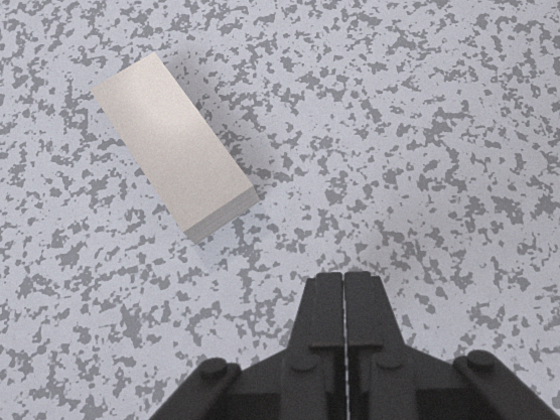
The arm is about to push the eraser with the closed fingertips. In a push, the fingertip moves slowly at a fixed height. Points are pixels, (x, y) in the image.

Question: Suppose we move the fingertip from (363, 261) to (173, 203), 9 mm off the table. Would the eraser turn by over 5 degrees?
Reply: Yes.
